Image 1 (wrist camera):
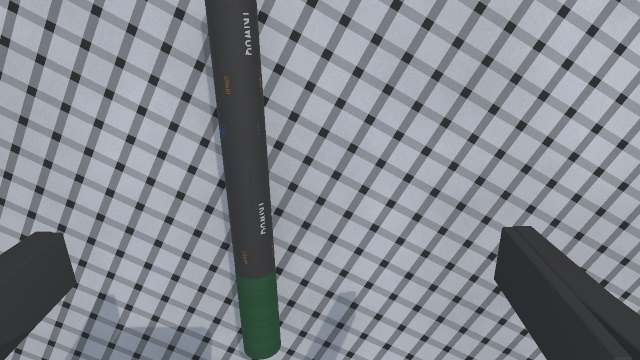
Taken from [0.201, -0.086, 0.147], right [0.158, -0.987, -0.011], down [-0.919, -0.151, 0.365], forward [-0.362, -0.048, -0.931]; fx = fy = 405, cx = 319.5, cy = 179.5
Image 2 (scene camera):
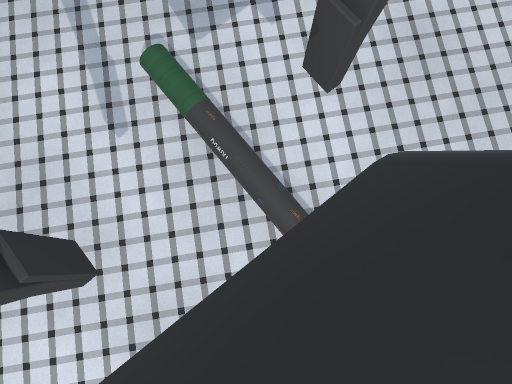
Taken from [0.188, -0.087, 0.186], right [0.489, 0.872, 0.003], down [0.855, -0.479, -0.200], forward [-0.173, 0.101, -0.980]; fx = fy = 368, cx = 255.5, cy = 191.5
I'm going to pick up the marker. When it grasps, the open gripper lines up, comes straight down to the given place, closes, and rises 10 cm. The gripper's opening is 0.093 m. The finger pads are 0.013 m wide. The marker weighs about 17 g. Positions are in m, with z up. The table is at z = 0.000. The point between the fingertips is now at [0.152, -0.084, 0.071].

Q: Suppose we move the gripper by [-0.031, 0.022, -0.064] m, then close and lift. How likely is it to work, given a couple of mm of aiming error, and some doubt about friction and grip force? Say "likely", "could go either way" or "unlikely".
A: likely

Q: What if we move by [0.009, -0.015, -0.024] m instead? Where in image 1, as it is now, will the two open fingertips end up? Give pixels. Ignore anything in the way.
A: [177, 187] and [528, 183]

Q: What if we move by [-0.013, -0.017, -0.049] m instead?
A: [204, 220] and [474, 217]

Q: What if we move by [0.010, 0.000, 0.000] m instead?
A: [68, 217] and [512, 211]
